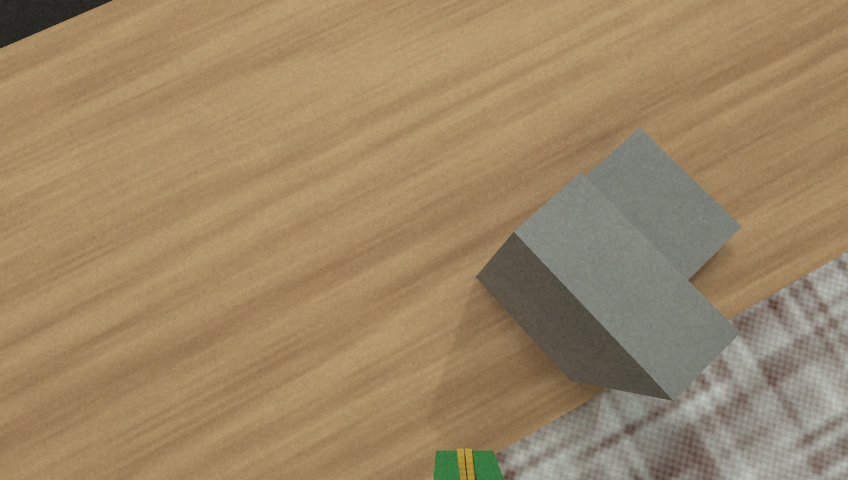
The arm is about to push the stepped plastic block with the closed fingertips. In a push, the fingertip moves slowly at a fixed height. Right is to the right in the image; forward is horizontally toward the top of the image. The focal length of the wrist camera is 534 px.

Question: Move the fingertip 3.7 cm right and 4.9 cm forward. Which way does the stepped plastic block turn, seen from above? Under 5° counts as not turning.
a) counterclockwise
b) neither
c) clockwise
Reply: c

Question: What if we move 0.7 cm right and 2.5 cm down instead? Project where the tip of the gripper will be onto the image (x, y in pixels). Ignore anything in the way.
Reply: [480, 443]

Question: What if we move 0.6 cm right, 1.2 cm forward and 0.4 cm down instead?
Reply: [487, 402]
